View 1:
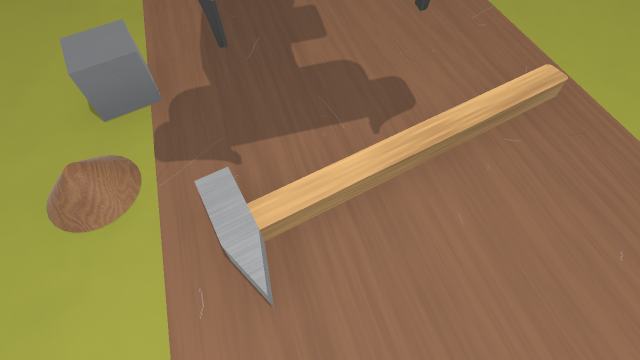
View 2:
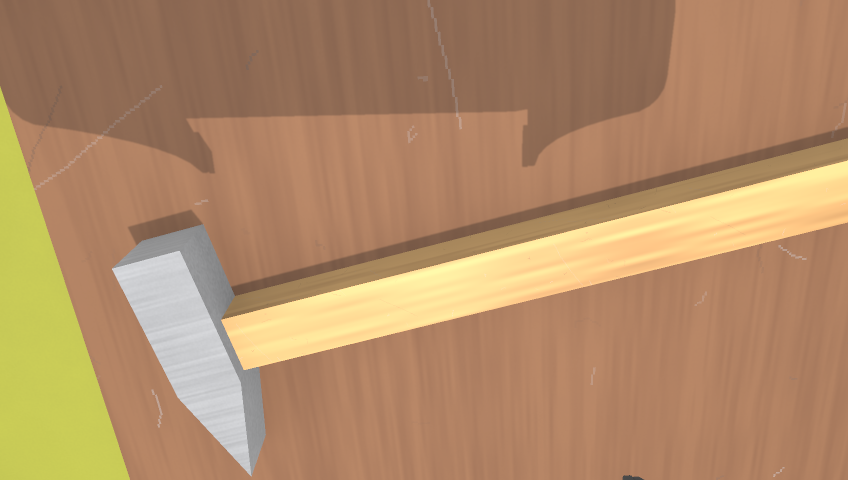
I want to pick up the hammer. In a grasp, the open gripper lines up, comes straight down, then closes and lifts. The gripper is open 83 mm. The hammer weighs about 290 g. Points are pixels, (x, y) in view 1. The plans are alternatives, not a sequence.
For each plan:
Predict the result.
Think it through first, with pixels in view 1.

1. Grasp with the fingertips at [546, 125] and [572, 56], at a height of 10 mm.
Way in: clear.
The fingers overlap it by 6 mm from their tips.
They only catch its edge, so the first finger pushes it aside.
Answer: A finger catches its edge, and pushes it aside.

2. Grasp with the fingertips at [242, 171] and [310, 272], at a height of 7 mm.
Way in: clear.
The fingers overlap it by 9 mm from their tips.
Width at the pads: 19 mm
Once gripped, the pads press on it about 5° from head-on.
Weight: about 290 g
Center of mass: [269, 210], 3 mm horizontally from the middle of where it's gripped
The pads can hold that.
Answer: It's held firmly, and lifts cleanly.

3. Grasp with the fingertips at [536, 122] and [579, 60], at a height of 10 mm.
Way in: clear.
The fingers overlap it by 7 mm from their tips.
They only catch its edge, so the first finger pushes it aside.
Answer: A finger catches its edge, and pushes it aside.

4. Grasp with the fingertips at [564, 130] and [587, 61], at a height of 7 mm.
Way in: clear.
Between the pads: nothing. They close 8 mm to the side of it.
Answer: The fingers miss it, and close on air.

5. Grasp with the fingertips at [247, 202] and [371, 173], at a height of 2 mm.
Way in: a finger hits the hammer at [239, 190].
Answer: A finger hits the hammer on the way in.

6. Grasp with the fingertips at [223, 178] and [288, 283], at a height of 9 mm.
Way in: clear.
The fingers overlap it by 13 mm from their tips.
Width at the pads: 61 mm
Once gripped, the pads press on it about 10° from head-on.
Weight: about 290 g
Center of mass: [269, 210], 13 mm horizontally from the middle of where it's gripped
The pads can hold that.
Answer: It's held firmly, and lifts cleanly.
